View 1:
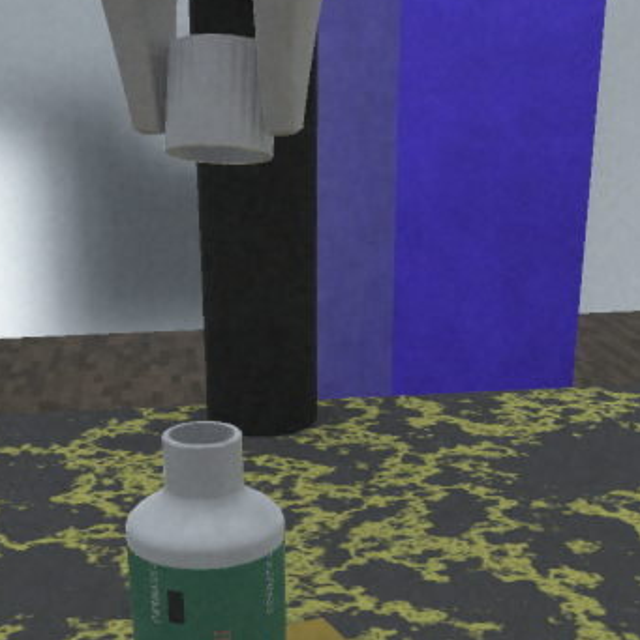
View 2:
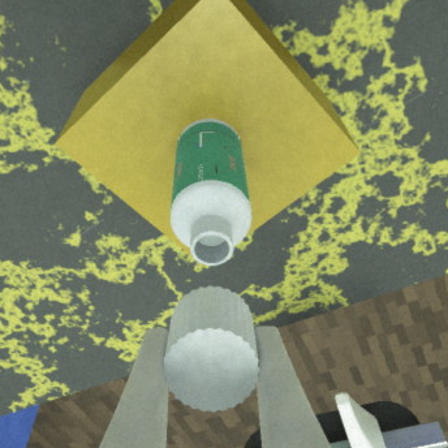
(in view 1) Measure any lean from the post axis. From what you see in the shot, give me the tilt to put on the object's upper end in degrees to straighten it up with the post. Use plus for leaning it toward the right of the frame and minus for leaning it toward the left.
-5°

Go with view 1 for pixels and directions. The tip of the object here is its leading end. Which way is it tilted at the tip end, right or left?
left

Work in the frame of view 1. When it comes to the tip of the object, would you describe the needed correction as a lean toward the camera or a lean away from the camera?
Away

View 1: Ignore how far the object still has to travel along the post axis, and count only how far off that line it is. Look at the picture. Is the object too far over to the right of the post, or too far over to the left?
right

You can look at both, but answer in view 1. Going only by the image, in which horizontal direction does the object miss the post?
Rightward

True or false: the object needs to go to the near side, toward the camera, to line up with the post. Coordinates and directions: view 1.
True

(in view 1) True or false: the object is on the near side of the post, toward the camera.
False

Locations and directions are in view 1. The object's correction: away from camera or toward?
Toward the camera.
